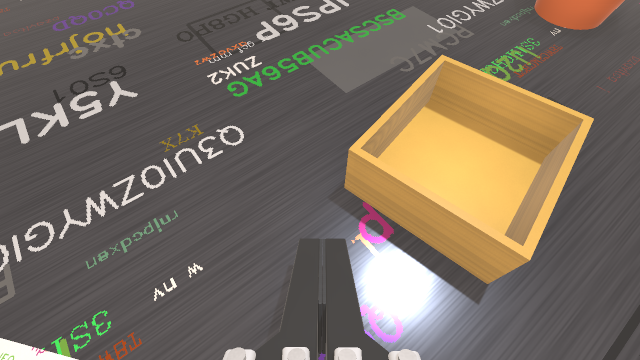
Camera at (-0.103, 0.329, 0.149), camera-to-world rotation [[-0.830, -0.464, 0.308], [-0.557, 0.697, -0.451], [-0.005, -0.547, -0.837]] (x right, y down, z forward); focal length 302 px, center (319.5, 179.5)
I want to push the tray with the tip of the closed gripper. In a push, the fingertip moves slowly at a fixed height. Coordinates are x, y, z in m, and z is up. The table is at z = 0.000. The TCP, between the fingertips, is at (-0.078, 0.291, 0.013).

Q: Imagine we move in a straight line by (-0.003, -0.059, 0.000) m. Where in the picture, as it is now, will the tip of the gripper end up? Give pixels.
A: (387, 174)

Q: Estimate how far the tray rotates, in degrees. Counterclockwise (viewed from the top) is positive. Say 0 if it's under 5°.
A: -12

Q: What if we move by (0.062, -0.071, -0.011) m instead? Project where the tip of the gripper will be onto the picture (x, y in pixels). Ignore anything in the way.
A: (302, 126)
